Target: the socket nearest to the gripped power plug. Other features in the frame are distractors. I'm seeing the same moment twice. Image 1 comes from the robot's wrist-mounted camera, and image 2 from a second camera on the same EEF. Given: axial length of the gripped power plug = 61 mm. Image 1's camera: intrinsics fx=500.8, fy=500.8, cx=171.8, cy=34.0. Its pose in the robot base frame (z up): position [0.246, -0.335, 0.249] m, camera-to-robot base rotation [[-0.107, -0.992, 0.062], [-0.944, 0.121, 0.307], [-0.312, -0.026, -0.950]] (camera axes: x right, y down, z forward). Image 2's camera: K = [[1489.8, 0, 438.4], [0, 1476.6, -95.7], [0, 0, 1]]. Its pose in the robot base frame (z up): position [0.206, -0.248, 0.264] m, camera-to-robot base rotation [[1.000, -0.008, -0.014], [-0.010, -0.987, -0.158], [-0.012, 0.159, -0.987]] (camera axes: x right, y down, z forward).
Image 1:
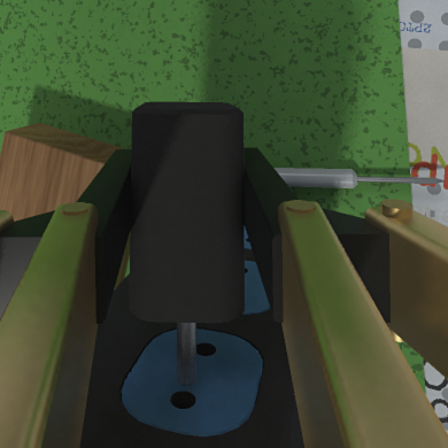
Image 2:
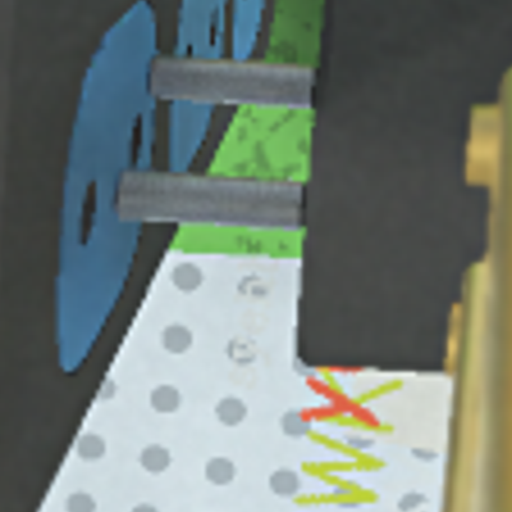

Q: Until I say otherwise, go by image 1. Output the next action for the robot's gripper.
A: Swing the gripped power plug's back end 4 degrees towards the camera, pivoting on its tip. Twist it 17 degrees clockwise, as seen from its back end. Move the gripped power plug 2 mm right and 4 mm towards the camera. Then guide it straight in.
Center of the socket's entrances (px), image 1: [195, 372]
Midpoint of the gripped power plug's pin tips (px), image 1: [186, 357]
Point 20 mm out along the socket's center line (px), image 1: [194, 285]
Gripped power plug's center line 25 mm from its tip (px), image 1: [186, 250]
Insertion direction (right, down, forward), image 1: [0.01, 1.00, -0.03]
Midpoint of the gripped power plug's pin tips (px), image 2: [133, 131]
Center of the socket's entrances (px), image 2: [113, 174]
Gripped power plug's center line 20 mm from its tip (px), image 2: [348, 145]
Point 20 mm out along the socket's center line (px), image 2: [332, 196]
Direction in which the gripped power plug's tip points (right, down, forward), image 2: [-0.99, -0.08, -0.06]
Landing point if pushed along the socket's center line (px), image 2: [124, 130]
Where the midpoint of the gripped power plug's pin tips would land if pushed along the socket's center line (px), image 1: [186, 361]
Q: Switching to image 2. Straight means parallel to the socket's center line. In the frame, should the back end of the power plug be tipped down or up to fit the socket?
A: down
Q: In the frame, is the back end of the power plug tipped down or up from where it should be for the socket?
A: up
